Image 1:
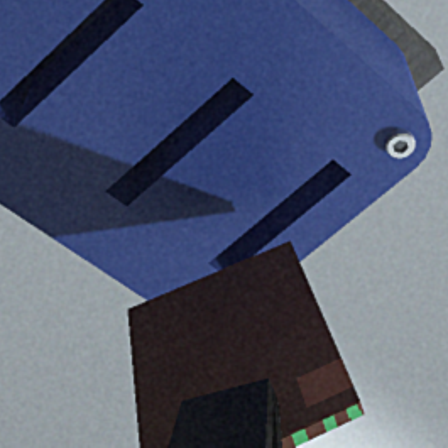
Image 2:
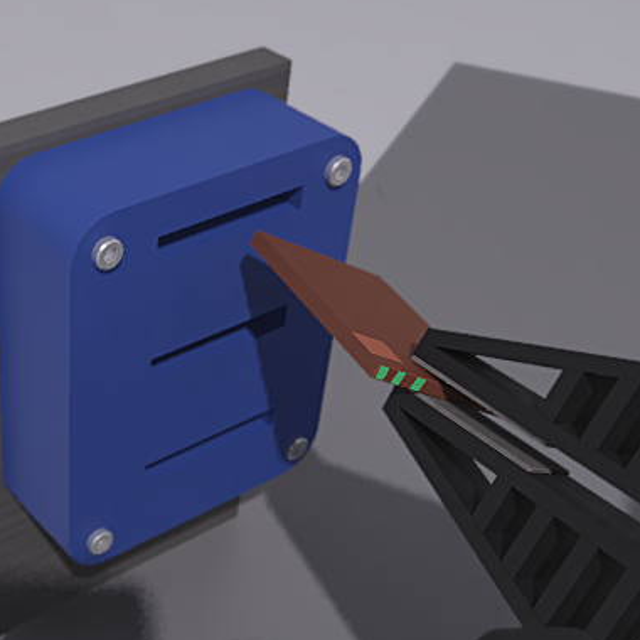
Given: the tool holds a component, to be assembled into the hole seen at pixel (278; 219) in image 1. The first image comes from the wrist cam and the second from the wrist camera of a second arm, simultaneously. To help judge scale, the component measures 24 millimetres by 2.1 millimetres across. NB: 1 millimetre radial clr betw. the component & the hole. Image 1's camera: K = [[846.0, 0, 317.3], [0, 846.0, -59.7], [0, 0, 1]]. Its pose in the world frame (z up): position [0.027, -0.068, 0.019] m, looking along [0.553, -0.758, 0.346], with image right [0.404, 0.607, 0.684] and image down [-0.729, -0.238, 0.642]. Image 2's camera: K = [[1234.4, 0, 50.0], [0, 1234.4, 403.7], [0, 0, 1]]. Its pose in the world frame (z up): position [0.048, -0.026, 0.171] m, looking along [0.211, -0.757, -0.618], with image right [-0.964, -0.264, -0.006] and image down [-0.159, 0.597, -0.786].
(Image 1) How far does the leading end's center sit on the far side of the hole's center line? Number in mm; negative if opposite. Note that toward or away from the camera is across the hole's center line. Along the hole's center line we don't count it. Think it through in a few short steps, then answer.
Image 1: leading end at (212, 279), hole at (278, 219)
Image 2: leading end at (315, 259), hole at (232, 223)
Let g be the gap along the axis, d the offset away from image 1's camera, and s the offset to the right in image 1
s ≈ -9.8 mm
In image 1 it looks 7.0 mm out along the axis: 0.66 g + 0.75 d + 0.04 s = 7.0
In image 2 it looks -2.1 mm across the axis (down is positive): -1.0 d - 0.07 s = -2.1
Solving: g = 8.0 mm, d = 2.8 mm
Final answer: +2.8
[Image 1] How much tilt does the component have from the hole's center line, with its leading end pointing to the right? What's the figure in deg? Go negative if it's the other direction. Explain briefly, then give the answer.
Leading end at (212, 279)
20 mm back along its center line: (237, 378)
If it were straight, that would be at (209, 406)
The difference has a component of 29.2 px to the right
At about 8.51 px/mm, that's 29.2 / 8.51 = 3.4 mm
Its rear end leans asin(3.4 / 20) = 10° that way, so its leading end points to the left
Final answer: -10
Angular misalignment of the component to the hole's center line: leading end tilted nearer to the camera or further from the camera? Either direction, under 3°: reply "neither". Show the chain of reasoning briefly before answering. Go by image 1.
If it were straight, the component would be seen about 45° from end-on
It's seen about 35° from end-on
Its rear end leans 45 - 35 = 10° nearer to the camera, so its leading end points further from the camera
Final answer: Further
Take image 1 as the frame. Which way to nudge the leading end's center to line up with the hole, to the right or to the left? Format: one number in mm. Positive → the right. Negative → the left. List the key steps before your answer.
Leading end at (212, 279), hole at (278, 219)
Gap along the axis ≈ 8.1 mm
Pushed straight in, it lands at (213, 238)
Its miss has a component of 65.9 px to the left
Scale that way ≈ 6.74 px/mm
Offset = 65.9 / 6.74 = 9.8 mm
Final answer: +9.8
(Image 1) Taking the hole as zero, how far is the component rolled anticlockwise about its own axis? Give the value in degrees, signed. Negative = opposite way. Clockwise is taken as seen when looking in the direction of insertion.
-29
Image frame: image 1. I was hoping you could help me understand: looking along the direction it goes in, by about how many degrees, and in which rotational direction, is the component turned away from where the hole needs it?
29° clockwise
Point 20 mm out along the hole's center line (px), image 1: (287, 328)
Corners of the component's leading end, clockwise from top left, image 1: (127, 308), (290, 239), (294, 251), (132, 320)
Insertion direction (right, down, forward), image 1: [-0.10, -0.39, 0.92]
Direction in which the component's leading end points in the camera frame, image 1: [-0.27, -0.21, 0.94]
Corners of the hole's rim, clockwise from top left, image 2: (158, 237), (303, 185), (300, 210), (156, 263)
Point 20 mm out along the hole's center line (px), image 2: (333, 288)
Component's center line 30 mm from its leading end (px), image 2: (435, 383)
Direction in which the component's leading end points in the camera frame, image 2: [-0.33, -0.59, 0.74]
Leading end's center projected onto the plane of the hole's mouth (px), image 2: (277, 235)
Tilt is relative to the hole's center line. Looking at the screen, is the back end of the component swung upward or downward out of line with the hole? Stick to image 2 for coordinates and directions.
downward
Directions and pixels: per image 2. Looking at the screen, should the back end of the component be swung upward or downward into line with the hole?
upward
